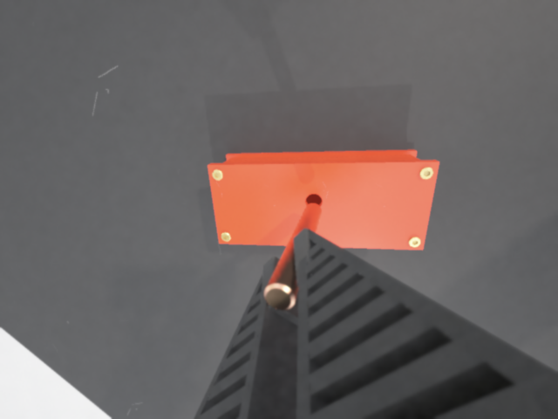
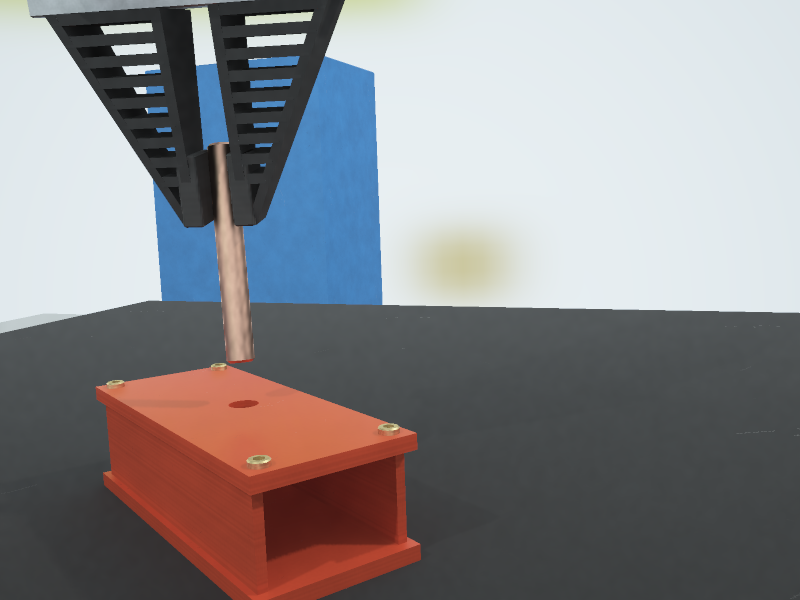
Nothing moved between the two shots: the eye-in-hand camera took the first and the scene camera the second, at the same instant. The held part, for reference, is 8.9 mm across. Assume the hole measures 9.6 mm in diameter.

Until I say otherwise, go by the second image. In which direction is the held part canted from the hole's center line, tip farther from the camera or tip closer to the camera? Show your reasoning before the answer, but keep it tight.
If it were straight, the held part would be seen about 78° from end-on
It's seen about 85° from end-on
Its tail end leans 85 - 78 = 7° farther from the camera, so its tip points closer to the camera
So: closer
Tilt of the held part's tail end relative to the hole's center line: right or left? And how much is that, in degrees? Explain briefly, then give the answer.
Tip at (241, 361)
50 mm back along its center line: (226, 204)
If it were straight, that would be at (231, 203)
The difference has a component of 4.7 px left
At about 3.26 px/mm, that's 4.7 / 3.26 = 1.4 mm
Its tail end leans asin(1.4 / 50) = 2° that way, so its tip points right
So: left, 2°
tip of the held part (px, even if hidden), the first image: (313, 210)
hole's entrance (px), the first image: (313, 201)
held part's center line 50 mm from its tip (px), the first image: (293, 262)
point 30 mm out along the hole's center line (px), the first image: (312, 224)
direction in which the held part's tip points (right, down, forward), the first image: [0.26, -0.35, 0.90]
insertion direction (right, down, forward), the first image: [0.14, -0.37, 0.92]
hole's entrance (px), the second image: (243, 404)
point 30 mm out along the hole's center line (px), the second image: (237, 311)
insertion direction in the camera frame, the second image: [0.03, 0.99, 0.14]
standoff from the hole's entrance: 13.8 mm
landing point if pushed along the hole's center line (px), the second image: (243, 404)
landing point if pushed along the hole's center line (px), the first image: (313, 201)
